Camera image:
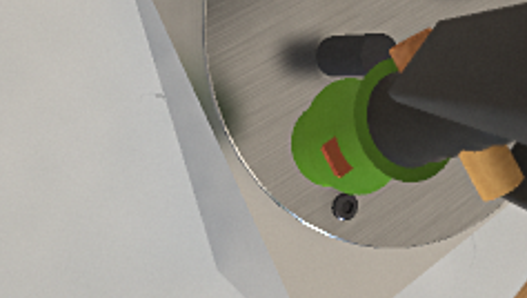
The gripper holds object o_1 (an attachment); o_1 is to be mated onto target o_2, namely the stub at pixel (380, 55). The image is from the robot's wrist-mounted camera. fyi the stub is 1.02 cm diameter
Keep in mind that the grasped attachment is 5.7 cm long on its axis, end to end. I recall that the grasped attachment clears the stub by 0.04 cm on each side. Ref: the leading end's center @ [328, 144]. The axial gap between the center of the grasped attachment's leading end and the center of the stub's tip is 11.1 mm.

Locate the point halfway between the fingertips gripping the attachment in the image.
[467, 109]
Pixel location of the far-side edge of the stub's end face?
[398, 56]
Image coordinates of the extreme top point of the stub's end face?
[381, 33]
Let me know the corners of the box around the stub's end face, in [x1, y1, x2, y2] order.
[360, 33, 398, 77]
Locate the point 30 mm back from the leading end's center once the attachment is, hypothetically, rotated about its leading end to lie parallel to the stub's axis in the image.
[407, 155]
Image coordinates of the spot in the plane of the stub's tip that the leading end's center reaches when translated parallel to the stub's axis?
[303, 141]
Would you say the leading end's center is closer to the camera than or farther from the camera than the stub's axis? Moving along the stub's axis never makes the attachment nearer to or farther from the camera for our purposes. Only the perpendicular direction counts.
Closer
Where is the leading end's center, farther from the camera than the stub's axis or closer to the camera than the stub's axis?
Closer
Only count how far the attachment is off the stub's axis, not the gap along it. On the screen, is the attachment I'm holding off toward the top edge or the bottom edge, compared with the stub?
bottom
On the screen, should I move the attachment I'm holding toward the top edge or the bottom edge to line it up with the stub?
top
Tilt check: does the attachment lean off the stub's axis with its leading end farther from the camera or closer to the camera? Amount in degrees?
Closer, 1°
